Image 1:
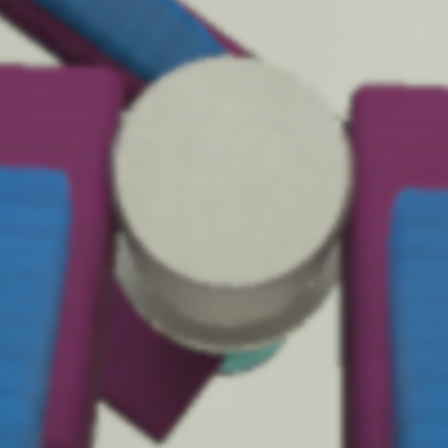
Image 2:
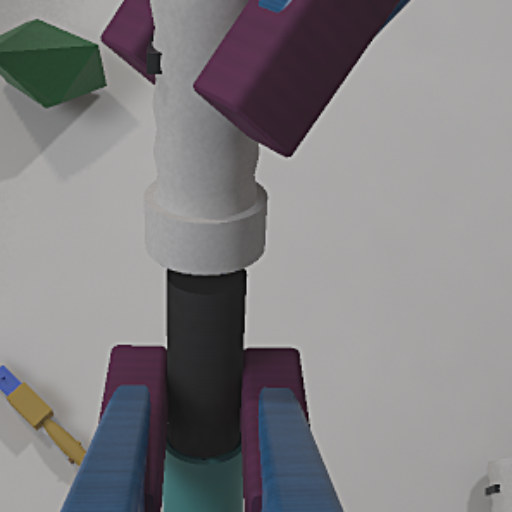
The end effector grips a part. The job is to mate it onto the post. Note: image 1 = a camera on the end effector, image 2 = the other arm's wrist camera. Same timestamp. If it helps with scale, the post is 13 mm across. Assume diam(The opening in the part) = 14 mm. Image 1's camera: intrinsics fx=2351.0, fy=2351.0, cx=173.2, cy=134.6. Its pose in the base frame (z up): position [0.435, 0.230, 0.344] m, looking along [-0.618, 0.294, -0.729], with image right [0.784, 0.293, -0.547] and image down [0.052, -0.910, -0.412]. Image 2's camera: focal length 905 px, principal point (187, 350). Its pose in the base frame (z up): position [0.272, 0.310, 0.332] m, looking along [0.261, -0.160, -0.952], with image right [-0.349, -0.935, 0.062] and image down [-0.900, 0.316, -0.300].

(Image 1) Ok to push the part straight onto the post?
Yes. It's lined up and straight, so push it straight on.
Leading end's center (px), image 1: (228, 234)
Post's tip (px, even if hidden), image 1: (227, 244)
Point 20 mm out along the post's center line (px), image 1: (229, 219)
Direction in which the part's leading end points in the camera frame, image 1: [0.02, 0.14, 0.99]
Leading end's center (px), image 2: (205, 246)
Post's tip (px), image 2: (206, 273)
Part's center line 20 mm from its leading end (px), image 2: (206, 123)
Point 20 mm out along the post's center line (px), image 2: (208, 155)
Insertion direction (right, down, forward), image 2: [0.00, 0.82, 0.57]
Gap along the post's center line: 5.0 mm
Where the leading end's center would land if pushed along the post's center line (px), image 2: (204, 274)
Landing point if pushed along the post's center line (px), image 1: (228, 240)
